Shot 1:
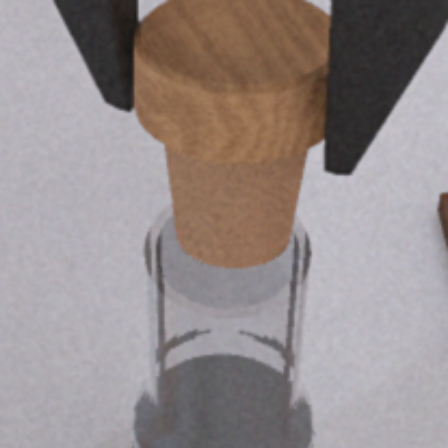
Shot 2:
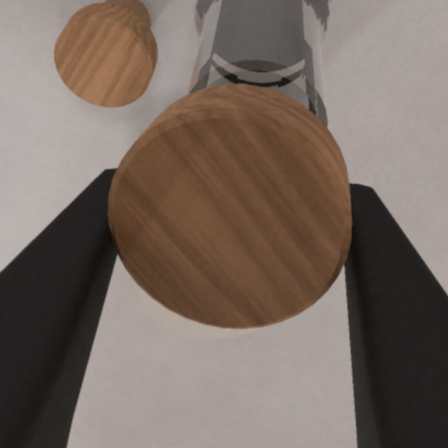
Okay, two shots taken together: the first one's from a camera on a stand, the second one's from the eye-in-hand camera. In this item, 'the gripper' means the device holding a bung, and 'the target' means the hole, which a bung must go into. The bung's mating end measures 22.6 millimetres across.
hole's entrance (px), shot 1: (227, 250)
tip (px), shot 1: (233, 233)
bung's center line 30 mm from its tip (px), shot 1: (238, 73)
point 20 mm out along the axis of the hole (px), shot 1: (229, 170)
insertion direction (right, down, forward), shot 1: [0.01, 0.65, 0.76]
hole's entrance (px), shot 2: (254, 127)
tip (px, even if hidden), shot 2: (257, 138)
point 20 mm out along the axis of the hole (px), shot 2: (249, 193)
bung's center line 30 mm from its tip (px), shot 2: (233, 207)
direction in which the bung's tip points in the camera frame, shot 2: [0.13, -0.42, 0.90]
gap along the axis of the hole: 4 mm
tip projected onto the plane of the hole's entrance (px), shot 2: (258, 125)
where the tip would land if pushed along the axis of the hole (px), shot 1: (232, 249)
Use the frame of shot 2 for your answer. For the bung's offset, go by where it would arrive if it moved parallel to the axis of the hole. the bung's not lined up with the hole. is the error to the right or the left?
to the right
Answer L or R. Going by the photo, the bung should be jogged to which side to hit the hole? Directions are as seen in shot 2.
L
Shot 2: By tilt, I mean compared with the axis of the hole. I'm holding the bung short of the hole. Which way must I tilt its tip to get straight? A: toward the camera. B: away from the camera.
A
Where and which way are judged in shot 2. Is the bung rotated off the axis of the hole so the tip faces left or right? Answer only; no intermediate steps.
right
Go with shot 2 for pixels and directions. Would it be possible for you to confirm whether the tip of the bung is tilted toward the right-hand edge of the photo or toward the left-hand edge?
It is tilted toward the right-hand edge.
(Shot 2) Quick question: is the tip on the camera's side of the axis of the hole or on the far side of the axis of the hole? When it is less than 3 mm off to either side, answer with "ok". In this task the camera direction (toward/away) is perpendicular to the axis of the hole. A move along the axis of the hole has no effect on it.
ok
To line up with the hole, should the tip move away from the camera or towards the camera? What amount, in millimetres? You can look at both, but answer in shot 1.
0 mm
